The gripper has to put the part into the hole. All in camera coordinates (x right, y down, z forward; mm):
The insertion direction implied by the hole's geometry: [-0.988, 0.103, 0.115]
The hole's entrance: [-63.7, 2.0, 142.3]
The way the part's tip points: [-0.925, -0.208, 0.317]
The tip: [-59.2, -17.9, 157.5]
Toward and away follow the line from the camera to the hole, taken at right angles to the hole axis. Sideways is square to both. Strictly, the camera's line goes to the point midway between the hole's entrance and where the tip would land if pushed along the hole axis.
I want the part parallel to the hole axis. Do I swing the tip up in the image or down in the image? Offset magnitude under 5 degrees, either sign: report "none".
down
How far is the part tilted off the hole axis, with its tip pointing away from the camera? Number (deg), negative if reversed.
15
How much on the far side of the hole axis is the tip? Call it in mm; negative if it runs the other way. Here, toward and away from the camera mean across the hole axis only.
17.7
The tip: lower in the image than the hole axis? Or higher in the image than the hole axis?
higher
